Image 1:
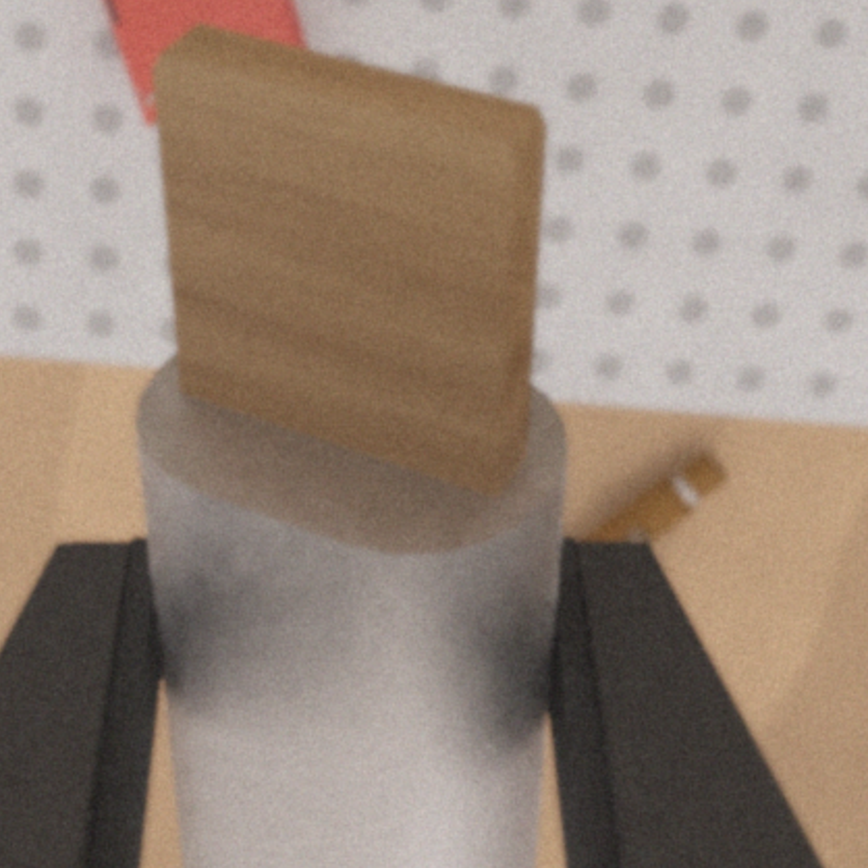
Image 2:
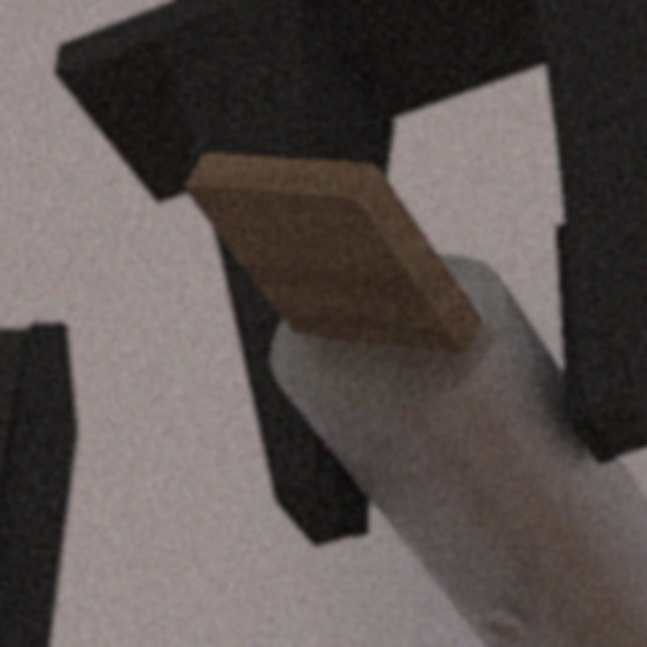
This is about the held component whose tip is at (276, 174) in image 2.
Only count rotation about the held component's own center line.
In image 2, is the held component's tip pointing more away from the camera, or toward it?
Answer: Toward
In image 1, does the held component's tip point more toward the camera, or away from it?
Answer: Toward
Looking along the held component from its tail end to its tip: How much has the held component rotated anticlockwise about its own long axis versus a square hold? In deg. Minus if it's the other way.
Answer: +28
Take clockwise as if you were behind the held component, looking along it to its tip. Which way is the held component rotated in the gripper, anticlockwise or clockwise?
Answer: Anticlockwise
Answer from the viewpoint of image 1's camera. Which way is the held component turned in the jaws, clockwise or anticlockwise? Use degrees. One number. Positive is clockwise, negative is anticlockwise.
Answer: +28
